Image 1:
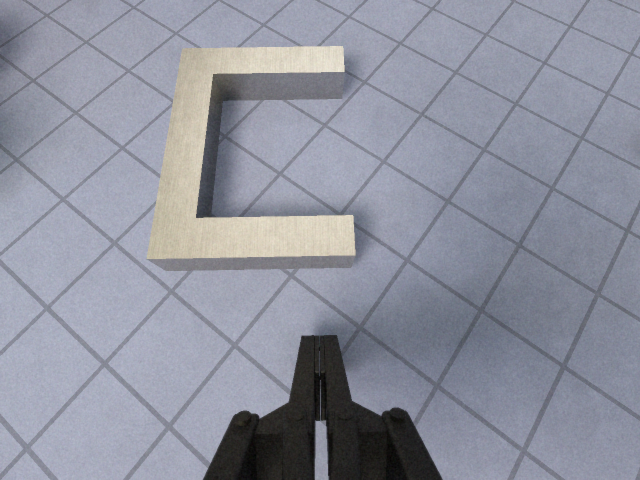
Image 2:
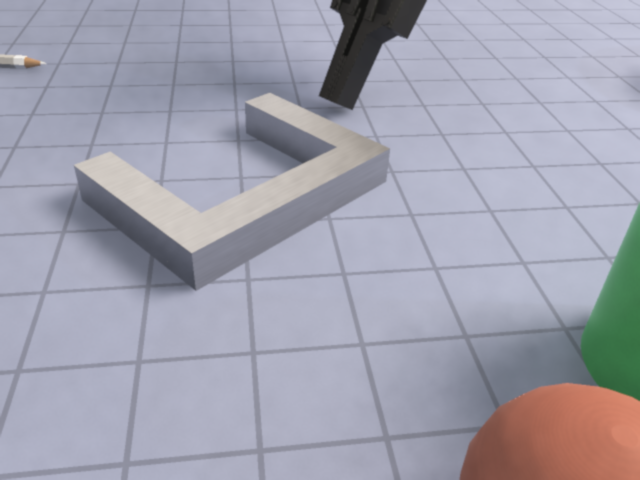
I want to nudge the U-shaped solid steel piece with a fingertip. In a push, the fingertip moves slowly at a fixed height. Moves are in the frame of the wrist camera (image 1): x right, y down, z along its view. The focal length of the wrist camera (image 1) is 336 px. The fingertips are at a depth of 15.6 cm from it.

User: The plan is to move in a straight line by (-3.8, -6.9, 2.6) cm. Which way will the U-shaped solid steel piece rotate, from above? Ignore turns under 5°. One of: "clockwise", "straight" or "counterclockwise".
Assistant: straight
